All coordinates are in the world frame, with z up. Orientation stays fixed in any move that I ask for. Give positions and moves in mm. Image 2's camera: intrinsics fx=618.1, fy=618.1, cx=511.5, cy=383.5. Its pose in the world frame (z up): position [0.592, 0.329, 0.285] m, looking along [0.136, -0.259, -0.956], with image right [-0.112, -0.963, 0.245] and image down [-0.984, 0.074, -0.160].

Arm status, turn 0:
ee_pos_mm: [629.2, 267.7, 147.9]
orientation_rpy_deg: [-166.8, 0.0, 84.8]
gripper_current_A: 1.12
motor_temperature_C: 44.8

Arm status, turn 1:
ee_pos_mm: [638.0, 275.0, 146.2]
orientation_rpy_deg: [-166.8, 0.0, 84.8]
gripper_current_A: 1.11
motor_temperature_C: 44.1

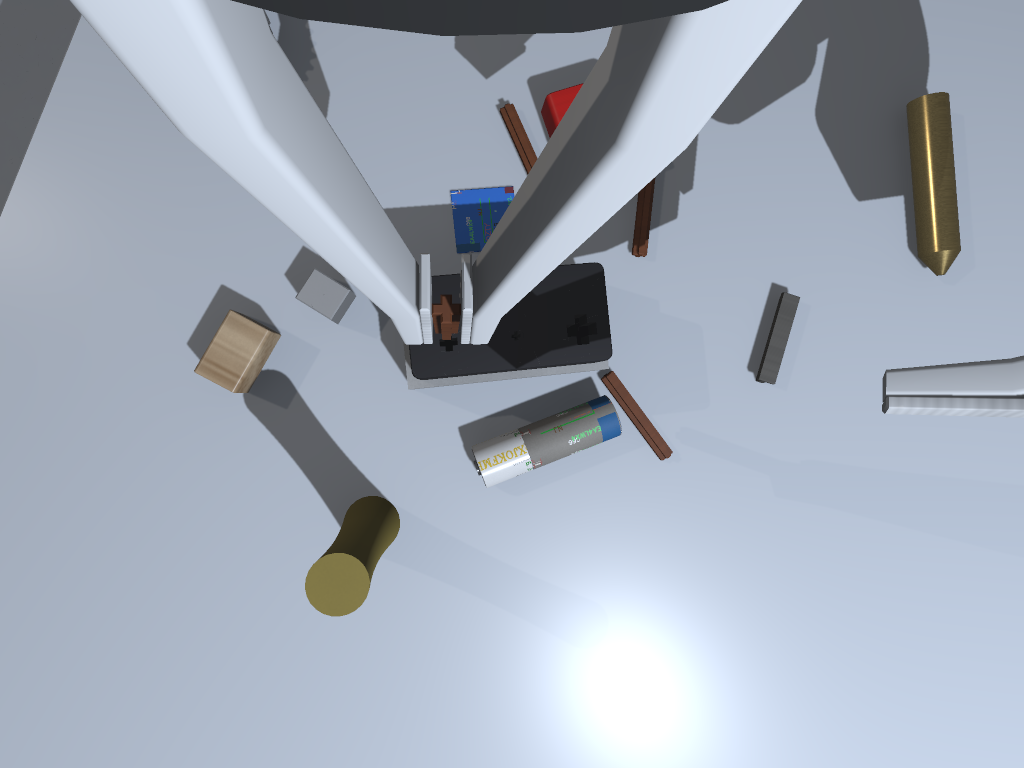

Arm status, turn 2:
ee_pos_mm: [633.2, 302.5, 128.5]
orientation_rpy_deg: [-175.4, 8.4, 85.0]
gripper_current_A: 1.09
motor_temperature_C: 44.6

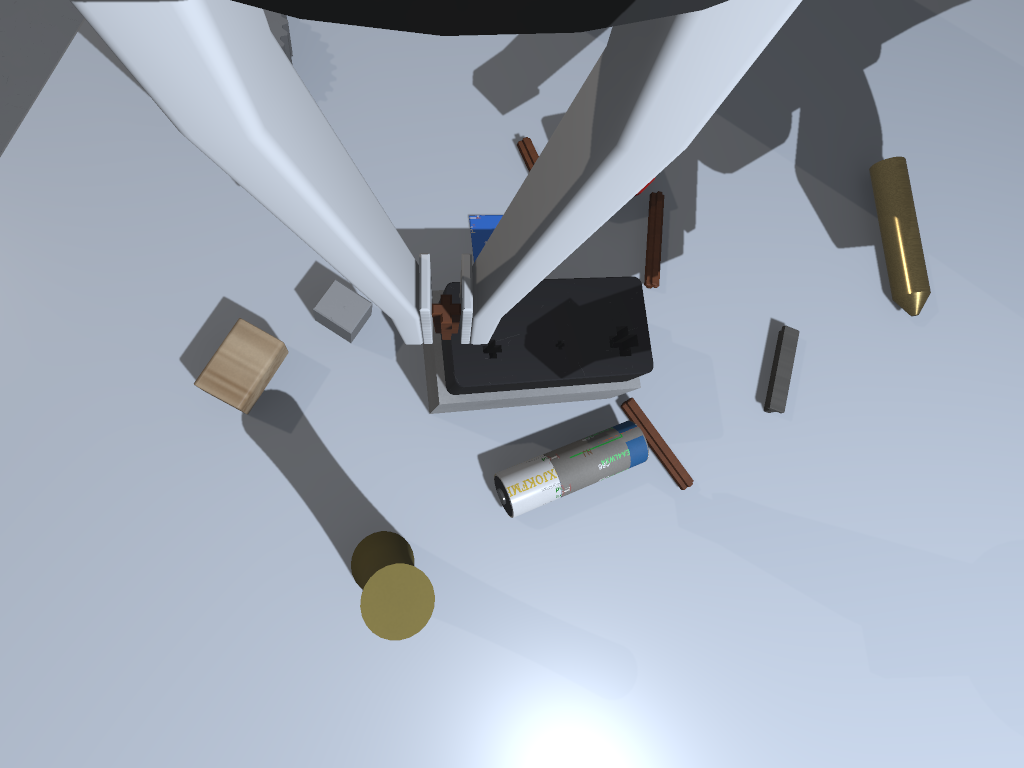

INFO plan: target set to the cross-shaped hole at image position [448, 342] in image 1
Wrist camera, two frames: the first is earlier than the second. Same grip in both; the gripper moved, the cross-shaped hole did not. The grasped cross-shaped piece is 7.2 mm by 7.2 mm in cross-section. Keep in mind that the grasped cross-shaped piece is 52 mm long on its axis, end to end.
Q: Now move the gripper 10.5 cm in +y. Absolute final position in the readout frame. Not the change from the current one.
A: [633.2, 407.5, 128.5]

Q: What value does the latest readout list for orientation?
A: [-175.4, 8.4, 85.0]

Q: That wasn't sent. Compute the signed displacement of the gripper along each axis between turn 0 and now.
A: [4.0, 34.8, -19.4]

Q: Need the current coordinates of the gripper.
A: [633.2, 302.5, 128.5]
